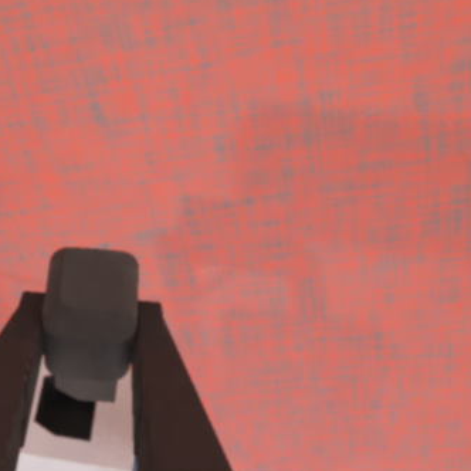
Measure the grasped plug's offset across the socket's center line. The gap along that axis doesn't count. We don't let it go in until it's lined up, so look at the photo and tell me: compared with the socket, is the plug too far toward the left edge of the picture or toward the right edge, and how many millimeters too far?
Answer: Toward the right edge, 4.6 mm
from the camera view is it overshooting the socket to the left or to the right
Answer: to the right
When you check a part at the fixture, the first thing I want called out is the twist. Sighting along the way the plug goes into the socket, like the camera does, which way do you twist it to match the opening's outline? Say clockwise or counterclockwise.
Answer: clockwise
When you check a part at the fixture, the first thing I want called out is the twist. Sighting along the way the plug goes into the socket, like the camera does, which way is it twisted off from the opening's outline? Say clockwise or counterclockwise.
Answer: counterclockwise
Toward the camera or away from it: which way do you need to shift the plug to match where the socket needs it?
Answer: Toward
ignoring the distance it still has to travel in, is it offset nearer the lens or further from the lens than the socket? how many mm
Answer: further from the lens, 1.0 mm
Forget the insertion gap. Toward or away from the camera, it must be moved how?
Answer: Toward the camera
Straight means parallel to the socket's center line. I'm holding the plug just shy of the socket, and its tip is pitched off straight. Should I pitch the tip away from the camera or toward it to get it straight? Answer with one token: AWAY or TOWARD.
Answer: TOWARD
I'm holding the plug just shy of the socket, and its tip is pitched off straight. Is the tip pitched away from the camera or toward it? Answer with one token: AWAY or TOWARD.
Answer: AWAY
